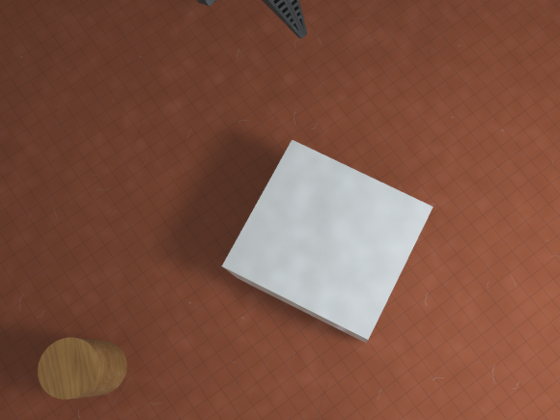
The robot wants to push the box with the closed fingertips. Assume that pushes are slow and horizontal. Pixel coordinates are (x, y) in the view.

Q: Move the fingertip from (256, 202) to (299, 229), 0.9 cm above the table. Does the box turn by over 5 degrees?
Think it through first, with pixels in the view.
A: In the view, it goes mostly right.
The center of mass is at (330, 244). Projected to the push's height, it's at (330, 249).
The push's line passes through the center of mass.
Pushing right, through the center of mass, slides it with almost no turn.
Answer: No.
